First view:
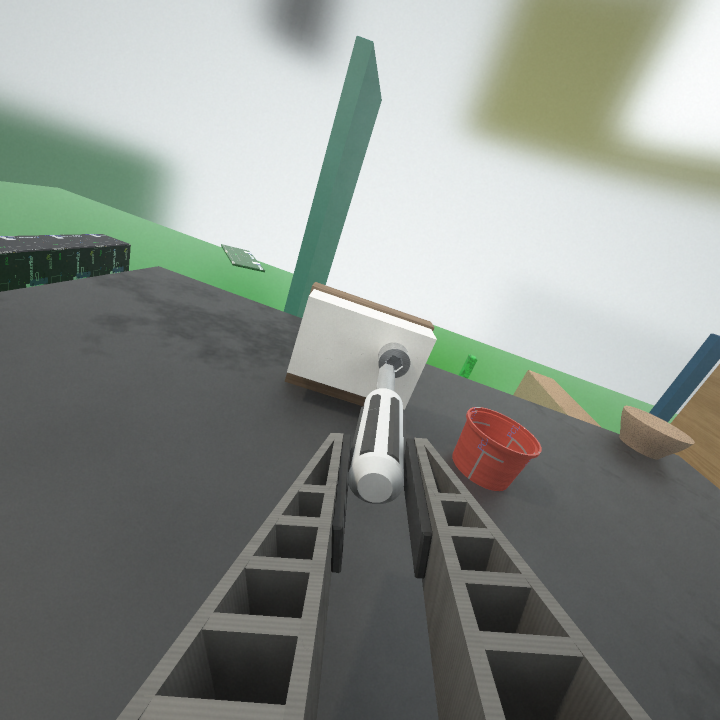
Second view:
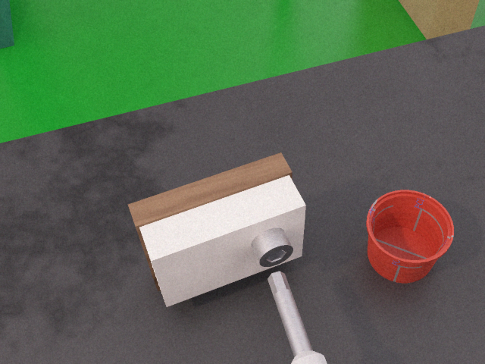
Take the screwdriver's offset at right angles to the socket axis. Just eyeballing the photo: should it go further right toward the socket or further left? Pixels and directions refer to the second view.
It should go further right.
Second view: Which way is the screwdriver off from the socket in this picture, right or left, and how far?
Left, 4 mm
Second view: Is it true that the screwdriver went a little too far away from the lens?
Yes
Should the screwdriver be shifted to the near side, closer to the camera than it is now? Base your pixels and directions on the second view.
Yes
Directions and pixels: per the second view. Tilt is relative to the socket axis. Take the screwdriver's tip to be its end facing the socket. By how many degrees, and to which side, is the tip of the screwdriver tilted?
5° to the right
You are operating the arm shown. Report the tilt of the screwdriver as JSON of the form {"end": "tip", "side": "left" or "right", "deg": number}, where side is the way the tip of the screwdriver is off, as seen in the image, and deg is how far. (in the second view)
{"end": "tip", "side": "right", "deg": 5}
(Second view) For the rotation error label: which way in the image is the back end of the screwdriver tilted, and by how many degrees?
Left, 5°
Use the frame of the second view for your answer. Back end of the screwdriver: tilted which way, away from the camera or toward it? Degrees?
Toward the camera, 4°
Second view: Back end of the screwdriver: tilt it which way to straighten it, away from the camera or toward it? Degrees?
Away from the camera, 4°
